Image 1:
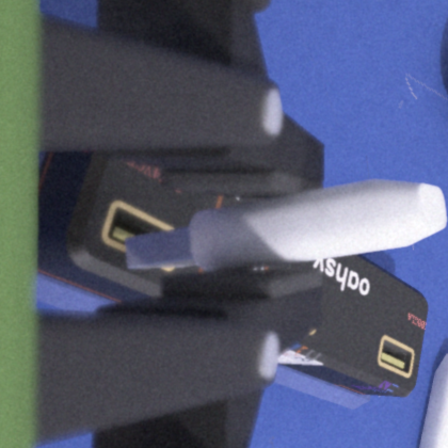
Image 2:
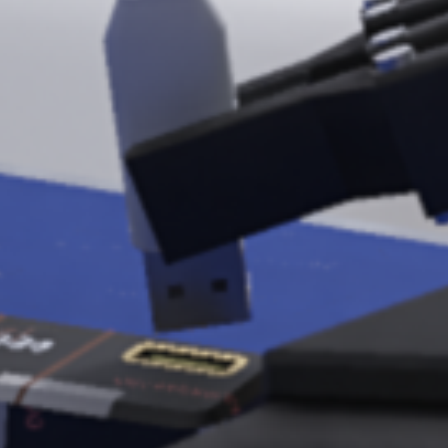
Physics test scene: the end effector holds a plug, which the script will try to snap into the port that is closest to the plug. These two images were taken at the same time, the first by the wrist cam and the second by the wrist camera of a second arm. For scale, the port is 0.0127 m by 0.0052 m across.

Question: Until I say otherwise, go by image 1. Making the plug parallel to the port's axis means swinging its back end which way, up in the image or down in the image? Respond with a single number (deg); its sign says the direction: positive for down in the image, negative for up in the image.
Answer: 5
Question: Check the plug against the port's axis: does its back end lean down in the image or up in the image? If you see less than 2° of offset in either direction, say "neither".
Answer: up
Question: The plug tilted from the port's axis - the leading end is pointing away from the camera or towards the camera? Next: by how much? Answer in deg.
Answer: towards, 11°
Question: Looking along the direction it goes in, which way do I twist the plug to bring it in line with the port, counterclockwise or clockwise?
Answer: Twist it 22° clockwise.
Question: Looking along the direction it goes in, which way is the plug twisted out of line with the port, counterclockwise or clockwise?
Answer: It's twisted 22° counterclockwise out of line.
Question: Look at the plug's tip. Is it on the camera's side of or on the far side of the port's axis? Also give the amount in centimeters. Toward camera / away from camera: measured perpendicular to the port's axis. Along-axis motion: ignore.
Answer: camera's side, 0.20 cm
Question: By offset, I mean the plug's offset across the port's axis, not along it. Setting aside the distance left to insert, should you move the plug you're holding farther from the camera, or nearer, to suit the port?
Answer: Farther
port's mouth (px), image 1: (144, 237)
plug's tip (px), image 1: (153, 253)
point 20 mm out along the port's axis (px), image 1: (238, 230)
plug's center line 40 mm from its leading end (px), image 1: (395, 212)
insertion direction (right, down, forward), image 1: [-0.86, 0.04, 0.51]
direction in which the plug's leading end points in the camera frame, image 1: [-0.93, 0.14, 0.35]
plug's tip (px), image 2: (203, 321)
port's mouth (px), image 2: (185, 359)
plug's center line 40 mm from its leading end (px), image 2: (164, 27)
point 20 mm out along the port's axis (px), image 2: (196, 208)
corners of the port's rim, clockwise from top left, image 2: (128, 358), (146, 346), (241, 360), (224, 372)
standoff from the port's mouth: 0.42 cm
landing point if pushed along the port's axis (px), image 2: (201, 352)
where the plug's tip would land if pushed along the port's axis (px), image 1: (135, 254)
